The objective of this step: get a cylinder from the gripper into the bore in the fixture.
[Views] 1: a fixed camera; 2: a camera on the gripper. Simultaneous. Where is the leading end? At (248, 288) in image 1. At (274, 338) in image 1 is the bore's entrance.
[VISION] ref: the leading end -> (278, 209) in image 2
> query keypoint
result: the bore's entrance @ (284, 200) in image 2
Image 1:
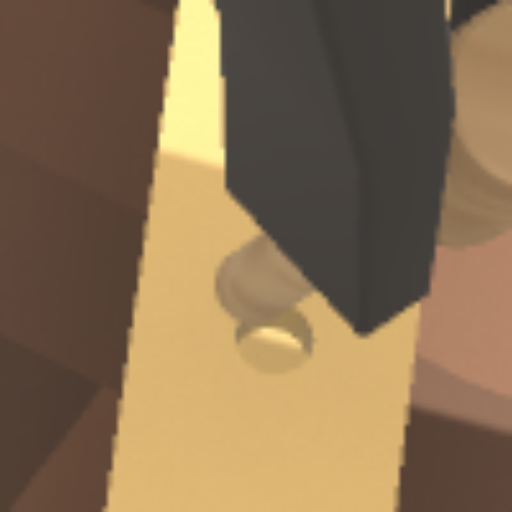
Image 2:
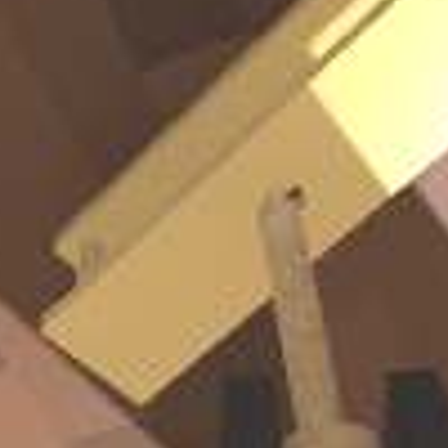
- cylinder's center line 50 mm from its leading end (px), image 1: (473, 138)
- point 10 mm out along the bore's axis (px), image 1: (284, 287)
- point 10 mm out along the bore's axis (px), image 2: (289, 230)
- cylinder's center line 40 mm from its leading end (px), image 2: (319, 420)
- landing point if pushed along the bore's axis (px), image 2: (275, 187)
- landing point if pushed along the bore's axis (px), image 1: (241, 327)
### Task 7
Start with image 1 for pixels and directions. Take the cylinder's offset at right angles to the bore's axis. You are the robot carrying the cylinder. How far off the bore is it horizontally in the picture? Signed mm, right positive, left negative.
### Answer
-3.0 mm
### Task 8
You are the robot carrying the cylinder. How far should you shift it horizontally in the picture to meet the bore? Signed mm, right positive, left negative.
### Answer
+3.0 mm
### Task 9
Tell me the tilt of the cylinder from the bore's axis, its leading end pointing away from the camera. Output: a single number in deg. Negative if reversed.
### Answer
9
